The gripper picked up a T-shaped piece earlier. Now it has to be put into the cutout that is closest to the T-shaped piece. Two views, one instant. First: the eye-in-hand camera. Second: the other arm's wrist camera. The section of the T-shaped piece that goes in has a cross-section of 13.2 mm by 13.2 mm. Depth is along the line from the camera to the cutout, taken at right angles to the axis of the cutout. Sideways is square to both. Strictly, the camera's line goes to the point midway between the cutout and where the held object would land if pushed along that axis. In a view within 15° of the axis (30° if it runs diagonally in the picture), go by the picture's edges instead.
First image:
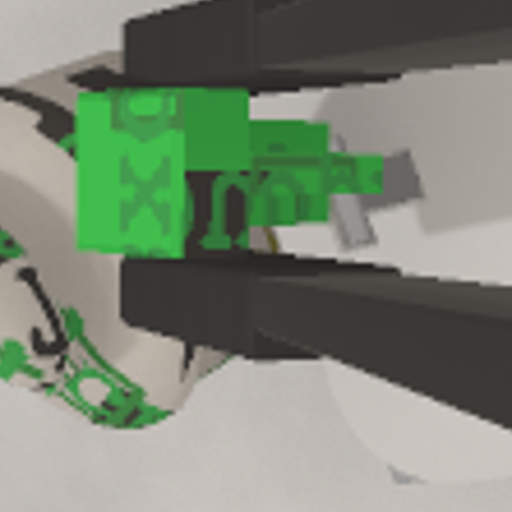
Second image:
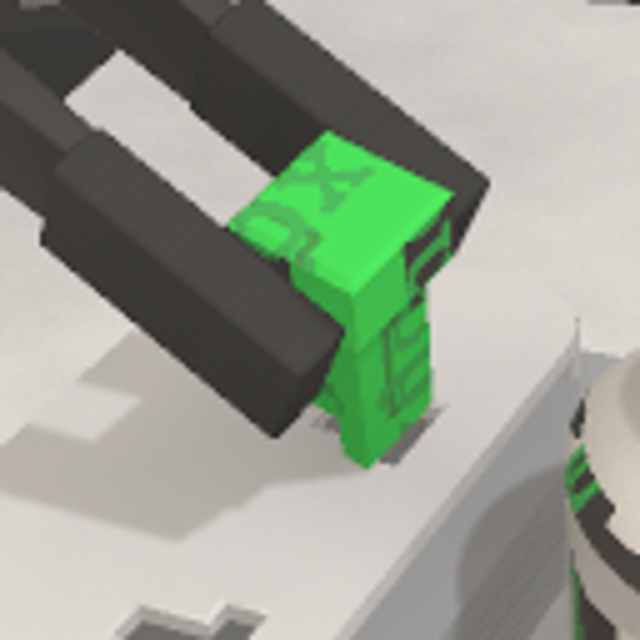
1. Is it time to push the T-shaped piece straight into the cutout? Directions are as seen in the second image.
Not yet. Swing the T-shaped piece's rear end 19° away from the camera, pivoting on its leading end. Turn it 13° counterclockwise, as seen from its rear end. Move the T-shaped piece 1.0 mm right and 3.0 mm away from the camera. Then push it straight in.
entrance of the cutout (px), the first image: (368, 187)
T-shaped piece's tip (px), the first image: (343, 173)
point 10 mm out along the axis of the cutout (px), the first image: (330, 209)
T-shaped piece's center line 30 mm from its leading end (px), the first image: (168, 172)
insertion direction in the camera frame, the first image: [0.56, -0.26, 0.79]
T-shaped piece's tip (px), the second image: (359, 411)
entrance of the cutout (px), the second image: (367, 422)
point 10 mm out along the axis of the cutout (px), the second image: (363, 354)
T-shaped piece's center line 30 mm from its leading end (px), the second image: (343, 246)
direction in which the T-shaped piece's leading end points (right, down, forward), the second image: [0.11, 0.62, 0.77]
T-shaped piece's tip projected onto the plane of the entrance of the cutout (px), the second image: (361, 435)
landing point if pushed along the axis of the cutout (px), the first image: (356, 166)
